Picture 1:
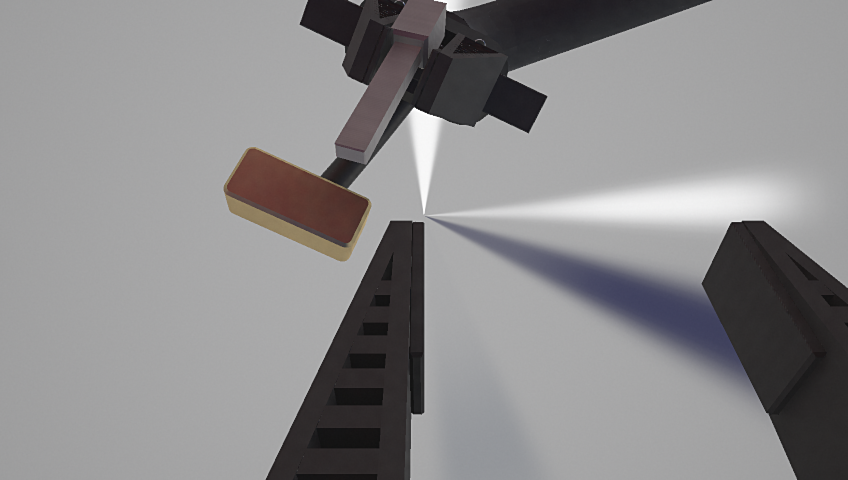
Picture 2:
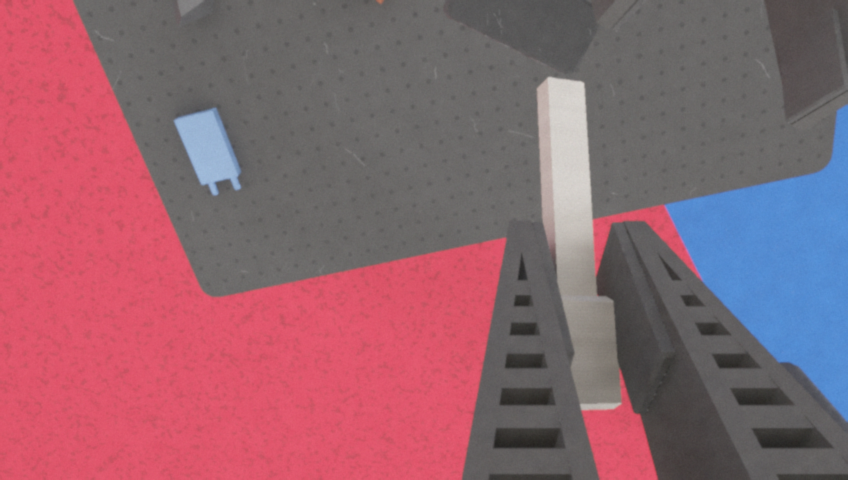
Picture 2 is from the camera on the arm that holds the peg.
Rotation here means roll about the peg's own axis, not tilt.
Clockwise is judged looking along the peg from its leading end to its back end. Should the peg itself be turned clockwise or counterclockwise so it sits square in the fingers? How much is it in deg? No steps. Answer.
Clockwise, 15°
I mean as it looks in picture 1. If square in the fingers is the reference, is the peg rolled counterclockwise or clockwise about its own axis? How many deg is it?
Counterclockwise, 15°
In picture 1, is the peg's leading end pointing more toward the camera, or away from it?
Toward
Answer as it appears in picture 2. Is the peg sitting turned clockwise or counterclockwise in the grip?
Clockwise
